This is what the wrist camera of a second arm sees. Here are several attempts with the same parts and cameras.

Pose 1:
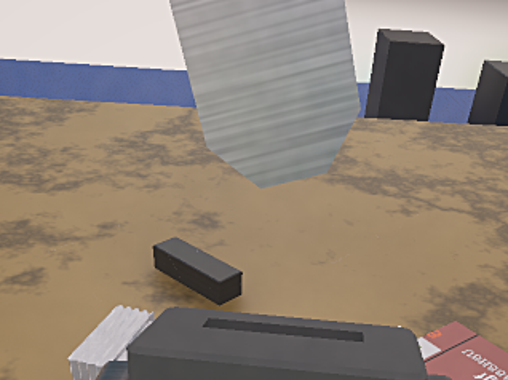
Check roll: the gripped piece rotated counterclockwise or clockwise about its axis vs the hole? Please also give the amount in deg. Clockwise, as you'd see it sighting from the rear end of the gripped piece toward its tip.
7° counterclockwise
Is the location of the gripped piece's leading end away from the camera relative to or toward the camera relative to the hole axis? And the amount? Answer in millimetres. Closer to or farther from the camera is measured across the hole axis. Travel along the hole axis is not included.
3 mm away
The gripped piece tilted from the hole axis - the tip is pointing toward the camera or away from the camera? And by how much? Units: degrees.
1° toward
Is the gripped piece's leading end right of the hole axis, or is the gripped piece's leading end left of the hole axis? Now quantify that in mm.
0 mm

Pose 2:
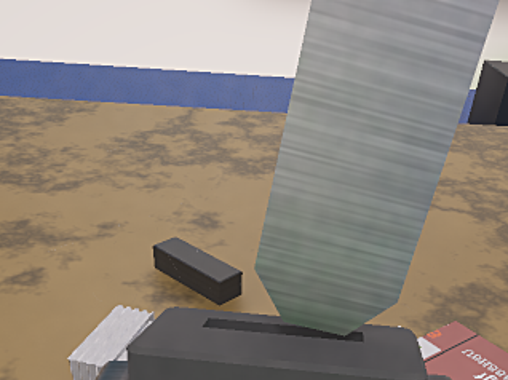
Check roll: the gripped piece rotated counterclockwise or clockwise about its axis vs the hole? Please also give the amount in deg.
5° counterclockwise
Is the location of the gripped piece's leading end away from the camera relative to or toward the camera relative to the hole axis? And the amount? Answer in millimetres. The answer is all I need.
1 mm toward
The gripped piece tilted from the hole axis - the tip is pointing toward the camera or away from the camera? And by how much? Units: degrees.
0°
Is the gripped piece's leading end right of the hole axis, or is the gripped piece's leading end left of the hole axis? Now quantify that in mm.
5 mm right

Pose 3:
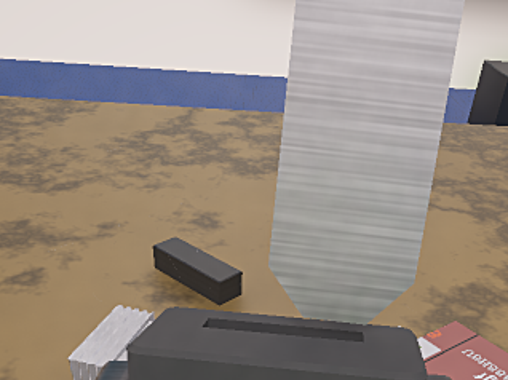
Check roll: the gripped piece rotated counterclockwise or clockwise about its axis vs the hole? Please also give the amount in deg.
3° counterclockwise
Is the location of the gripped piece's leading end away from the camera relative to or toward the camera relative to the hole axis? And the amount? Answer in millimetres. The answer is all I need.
0 mm
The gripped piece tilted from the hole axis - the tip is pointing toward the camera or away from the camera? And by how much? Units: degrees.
9° toward
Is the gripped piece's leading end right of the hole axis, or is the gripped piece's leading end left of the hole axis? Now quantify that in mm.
9 mm right

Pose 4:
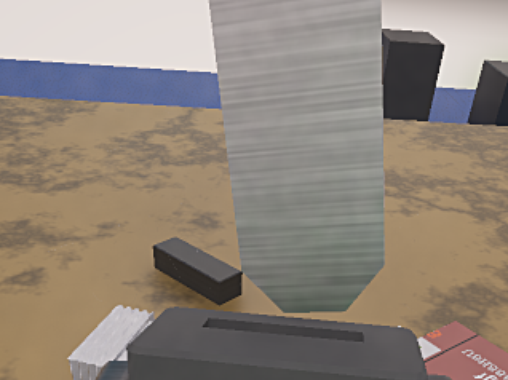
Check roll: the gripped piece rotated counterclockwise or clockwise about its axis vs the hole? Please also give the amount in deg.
5° clockwise
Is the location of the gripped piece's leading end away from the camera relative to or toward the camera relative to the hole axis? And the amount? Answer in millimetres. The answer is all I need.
2 mm away
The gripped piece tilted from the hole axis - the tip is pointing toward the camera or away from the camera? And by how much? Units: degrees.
0°
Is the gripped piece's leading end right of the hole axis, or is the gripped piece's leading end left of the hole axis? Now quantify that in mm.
5 mm right

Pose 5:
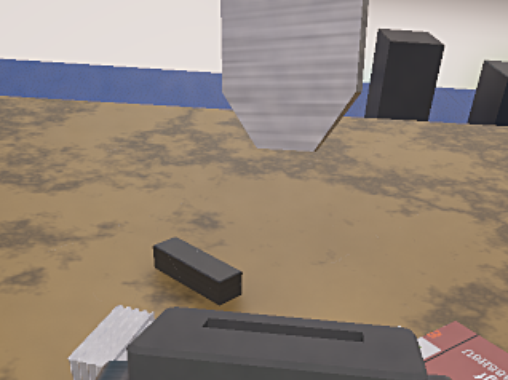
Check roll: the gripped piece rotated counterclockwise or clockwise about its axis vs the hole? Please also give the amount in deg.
30° clockwise
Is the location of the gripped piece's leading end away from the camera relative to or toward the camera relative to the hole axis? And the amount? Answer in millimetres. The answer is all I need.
1 mm away
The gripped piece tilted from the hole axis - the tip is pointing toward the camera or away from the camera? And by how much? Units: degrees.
0°
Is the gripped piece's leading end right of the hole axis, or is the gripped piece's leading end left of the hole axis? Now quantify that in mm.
1 mm left

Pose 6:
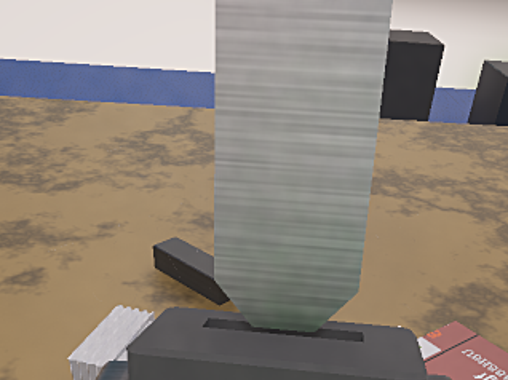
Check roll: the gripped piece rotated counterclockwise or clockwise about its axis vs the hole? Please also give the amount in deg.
0°
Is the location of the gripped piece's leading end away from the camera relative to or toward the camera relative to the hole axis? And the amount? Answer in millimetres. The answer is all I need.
0 mm
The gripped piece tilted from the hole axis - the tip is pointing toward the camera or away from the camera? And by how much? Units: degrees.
0°
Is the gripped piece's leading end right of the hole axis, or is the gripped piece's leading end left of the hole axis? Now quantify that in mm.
0 mm

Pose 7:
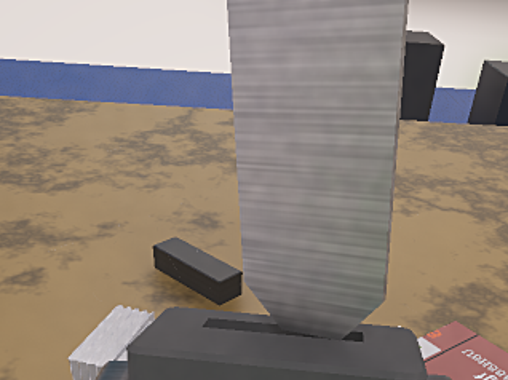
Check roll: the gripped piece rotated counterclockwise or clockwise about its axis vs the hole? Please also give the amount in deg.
20° clockwise
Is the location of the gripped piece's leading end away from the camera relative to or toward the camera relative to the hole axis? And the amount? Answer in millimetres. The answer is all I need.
3 mm toward
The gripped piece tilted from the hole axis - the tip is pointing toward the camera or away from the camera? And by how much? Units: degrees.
6° away
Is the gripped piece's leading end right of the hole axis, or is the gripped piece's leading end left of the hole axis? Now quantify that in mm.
5 mm right

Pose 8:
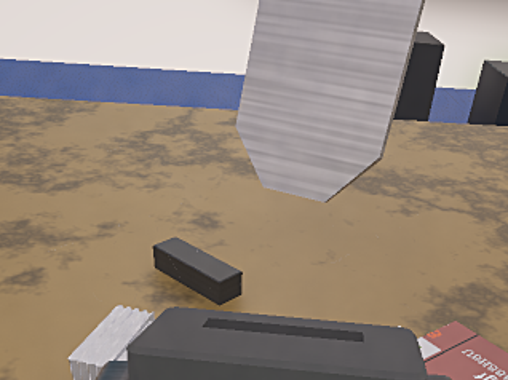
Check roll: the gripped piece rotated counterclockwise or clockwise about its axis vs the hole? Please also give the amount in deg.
19° clockwise
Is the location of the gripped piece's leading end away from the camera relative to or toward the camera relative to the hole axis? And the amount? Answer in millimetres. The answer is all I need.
1 mm away
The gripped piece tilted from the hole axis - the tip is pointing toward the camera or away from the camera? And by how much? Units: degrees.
6° toward
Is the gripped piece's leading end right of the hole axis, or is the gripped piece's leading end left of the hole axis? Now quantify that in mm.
0 mm
